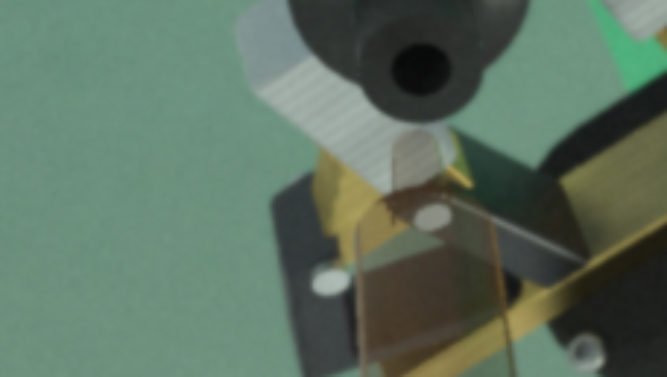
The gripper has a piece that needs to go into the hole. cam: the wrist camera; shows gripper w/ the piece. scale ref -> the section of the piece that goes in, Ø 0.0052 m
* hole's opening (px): [421, 70]
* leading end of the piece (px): [415, 147]
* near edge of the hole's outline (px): [418, 43]
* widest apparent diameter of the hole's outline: 61 px
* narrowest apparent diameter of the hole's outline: 52 px
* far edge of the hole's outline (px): [424, 96]
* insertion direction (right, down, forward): [-0.12, -0.59, 0.80]
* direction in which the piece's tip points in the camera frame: [-0.11, -0.64, 0.76]
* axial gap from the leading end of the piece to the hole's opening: 7.7 mm
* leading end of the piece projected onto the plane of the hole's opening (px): [409, 101]
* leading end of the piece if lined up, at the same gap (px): [427, 115]
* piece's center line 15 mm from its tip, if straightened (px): [428, 250]
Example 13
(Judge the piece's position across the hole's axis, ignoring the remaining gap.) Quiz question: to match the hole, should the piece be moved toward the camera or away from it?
Toward it
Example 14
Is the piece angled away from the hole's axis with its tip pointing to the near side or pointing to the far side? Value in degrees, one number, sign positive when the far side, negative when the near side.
-4.0
